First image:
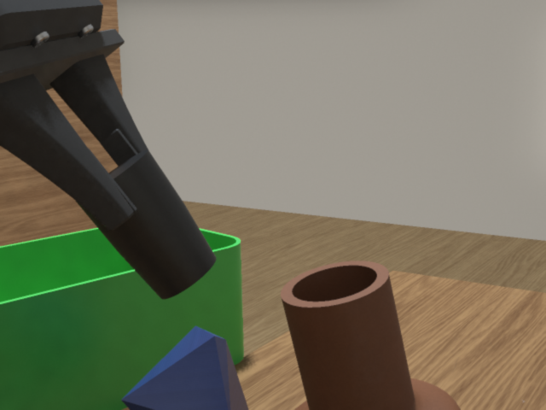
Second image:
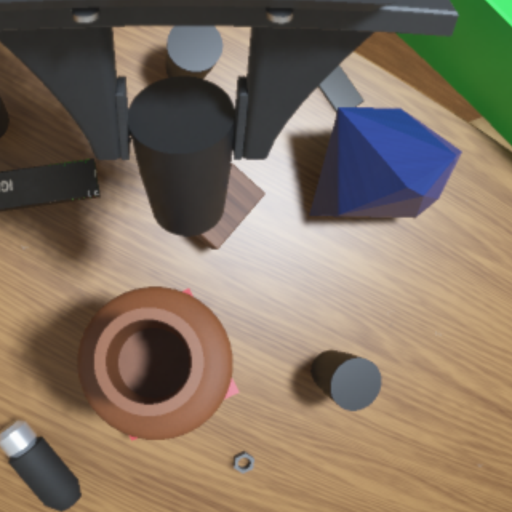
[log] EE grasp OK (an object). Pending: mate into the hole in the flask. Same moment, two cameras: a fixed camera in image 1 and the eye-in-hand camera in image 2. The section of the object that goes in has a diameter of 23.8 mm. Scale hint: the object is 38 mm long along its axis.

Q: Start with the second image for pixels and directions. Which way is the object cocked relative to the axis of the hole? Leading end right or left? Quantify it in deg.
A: Right, 3 degrees
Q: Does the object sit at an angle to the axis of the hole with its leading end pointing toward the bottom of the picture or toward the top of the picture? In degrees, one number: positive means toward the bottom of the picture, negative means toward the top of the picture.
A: 20
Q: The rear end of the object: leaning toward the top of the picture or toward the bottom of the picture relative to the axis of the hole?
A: Up
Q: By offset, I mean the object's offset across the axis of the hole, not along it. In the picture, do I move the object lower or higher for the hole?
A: Move it lower in the picture.
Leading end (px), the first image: [188, 277]
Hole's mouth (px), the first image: [334, 282]
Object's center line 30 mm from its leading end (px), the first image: [128, 196]
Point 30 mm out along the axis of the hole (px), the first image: [310, 180]
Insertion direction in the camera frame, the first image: [0.23, 0.94, 0.26]
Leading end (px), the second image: [188, 205]
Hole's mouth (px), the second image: [148, 361]
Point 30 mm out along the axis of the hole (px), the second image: [142, 360]
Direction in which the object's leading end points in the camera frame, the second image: [0.06, 0.61, 0.79]
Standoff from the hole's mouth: 0.0057 m
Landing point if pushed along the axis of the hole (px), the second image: [187, 210]
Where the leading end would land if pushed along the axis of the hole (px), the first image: [193, 294]
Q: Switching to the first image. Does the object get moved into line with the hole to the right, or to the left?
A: right
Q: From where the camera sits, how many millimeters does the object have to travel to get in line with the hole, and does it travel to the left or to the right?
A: 40.3 mm, to the right
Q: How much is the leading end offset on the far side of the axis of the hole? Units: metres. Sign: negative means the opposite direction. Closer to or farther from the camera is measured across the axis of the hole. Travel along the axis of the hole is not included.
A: 0.0197
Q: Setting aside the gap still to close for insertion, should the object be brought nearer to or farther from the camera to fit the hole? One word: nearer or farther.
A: nearer
